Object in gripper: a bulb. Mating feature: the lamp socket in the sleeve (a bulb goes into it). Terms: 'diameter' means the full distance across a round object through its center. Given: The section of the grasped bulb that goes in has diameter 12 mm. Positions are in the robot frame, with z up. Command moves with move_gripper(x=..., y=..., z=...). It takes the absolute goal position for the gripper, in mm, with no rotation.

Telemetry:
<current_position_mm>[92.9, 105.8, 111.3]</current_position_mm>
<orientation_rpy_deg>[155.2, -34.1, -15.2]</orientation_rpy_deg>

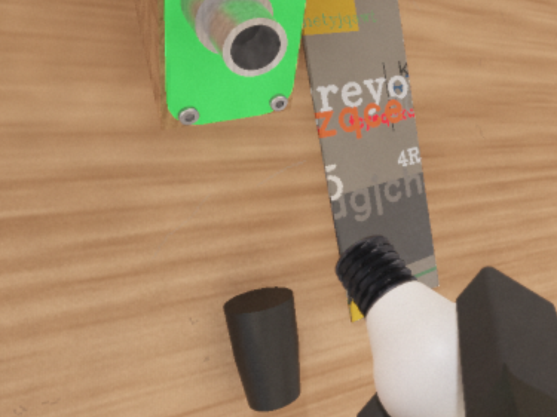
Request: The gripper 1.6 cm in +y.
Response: move_gripper(x=92.9, y=121.8, z=111.3)
